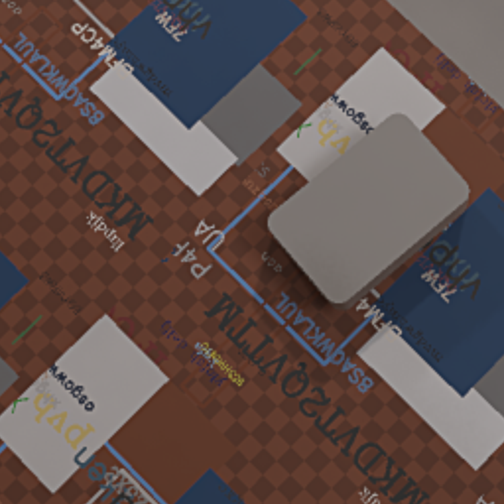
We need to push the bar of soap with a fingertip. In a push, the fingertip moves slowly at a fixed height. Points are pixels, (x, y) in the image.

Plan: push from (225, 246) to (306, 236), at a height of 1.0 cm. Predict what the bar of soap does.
It slides along with almost no turn.
